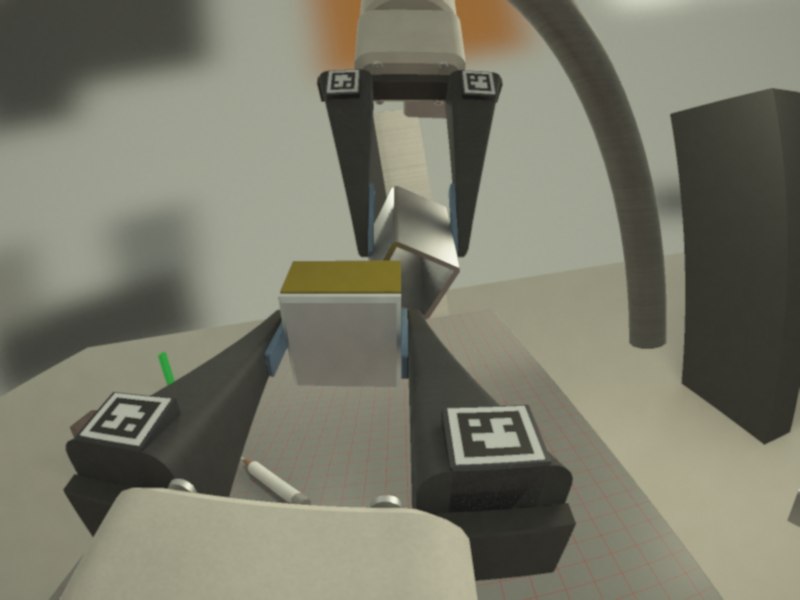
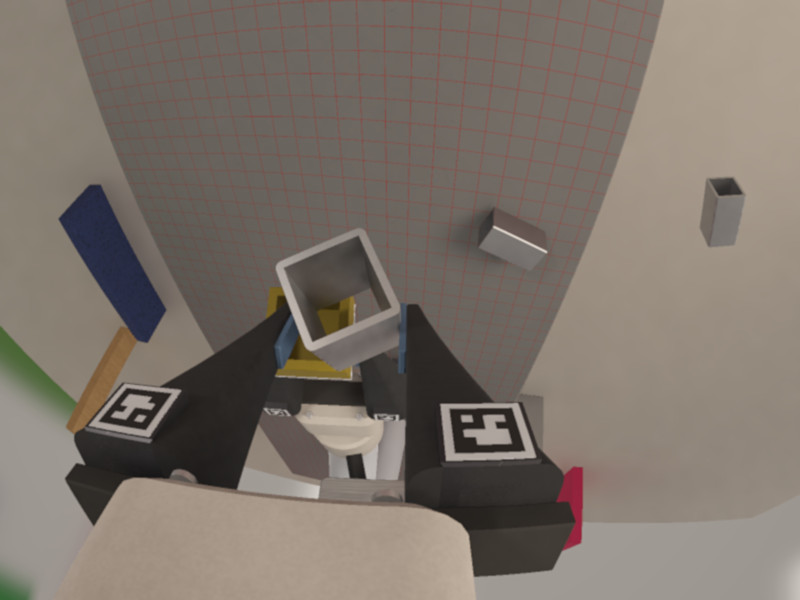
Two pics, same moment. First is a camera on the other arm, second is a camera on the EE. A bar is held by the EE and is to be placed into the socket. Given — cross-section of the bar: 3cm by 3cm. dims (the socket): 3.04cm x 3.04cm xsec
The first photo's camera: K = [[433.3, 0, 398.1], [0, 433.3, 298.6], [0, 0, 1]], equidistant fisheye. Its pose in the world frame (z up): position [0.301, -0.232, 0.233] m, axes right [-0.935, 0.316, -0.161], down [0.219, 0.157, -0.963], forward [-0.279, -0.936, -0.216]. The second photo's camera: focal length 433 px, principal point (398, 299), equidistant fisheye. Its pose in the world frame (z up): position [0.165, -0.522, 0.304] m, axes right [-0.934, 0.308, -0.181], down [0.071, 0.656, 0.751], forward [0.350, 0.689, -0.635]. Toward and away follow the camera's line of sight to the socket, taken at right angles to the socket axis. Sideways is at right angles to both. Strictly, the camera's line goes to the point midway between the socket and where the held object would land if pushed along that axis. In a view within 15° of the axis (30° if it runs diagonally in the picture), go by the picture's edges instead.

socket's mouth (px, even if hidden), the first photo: (349, 305)
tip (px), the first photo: (411, 283)
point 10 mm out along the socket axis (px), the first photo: (351, 291)
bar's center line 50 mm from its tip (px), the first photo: (408, 225)
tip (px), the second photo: (355, 326)
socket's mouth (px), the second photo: (305, 327)
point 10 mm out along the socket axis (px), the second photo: (300, 321)
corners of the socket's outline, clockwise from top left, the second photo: (277, 295), (340, 296), (336, 361), (270, 358)
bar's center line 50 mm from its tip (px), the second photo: (338, 292)
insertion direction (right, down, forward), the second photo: [0.00, 0.33, 0.94]
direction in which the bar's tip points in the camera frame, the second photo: [0.01, 0.27, 0.96]
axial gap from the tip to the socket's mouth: 12.7 mm
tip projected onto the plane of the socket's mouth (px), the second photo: (357, 333)
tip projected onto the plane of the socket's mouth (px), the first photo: (412, 300)

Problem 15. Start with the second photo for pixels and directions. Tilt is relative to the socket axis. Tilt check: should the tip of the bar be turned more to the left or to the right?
left

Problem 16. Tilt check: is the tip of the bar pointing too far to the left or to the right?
right

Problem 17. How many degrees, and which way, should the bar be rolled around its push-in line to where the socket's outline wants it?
25° clockwise.

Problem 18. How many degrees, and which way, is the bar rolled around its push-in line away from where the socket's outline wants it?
25° counterclockwise.

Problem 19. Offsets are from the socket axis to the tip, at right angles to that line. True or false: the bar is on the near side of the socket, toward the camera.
True

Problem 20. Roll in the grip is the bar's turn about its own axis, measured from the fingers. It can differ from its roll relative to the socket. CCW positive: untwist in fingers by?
-25°

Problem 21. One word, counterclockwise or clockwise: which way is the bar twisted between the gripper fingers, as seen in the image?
counterclockwise

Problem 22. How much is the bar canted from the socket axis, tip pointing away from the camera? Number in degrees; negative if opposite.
3
